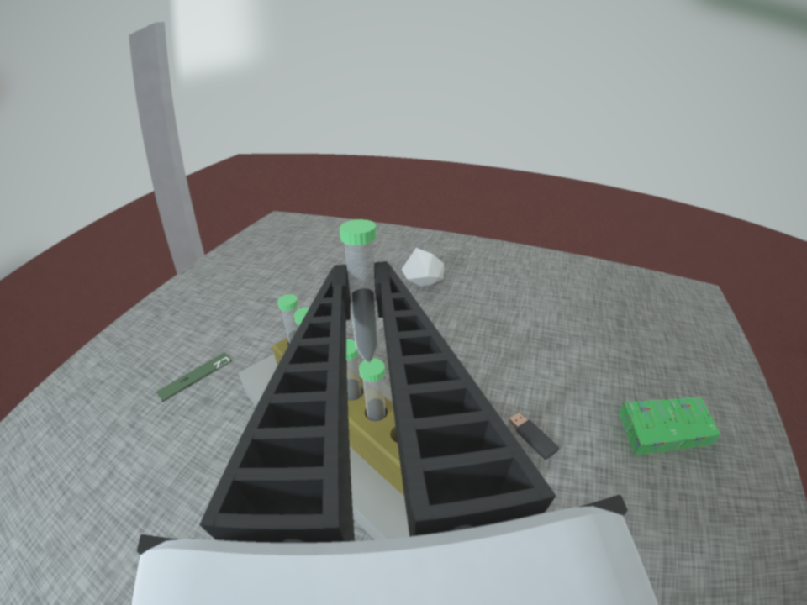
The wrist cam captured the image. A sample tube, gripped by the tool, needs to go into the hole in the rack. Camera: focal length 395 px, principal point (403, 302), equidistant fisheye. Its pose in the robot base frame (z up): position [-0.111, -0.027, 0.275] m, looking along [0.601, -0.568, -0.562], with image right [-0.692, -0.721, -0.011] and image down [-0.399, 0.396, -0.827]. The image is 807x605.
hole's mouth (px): (402, 434)
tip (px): (368, 361)
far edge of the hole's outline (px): (401, 424)
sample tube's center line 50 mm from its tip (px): (361, 281)
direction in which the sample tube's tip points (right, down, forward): [0.01, 0.83, 0.56]
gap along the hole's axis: 65 mm
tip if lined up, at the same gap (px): (400, 361)
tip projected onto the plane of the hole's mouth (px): (375, 433)
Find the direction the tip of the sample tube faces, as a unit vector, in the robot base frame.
[0.00, 0.00, -1.00]
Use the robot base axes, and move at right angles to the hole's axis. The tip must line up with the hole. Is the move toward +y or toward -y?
-y
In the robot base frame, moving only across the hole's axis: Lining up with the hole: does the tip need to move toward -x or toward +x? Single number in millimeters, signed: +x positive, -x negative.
-12
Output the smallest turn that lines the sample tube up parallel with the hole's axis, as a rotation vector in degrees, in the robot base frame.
[0, 0, 0]
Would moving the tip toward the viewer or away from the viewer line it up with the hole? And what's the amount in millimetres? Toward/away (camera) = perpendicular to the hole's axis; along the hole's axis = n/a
toward, 1 mm
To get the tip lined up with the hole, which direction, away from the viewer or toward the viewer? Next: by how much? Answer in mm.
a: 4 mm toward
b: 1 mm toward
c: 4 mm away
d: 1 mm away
b
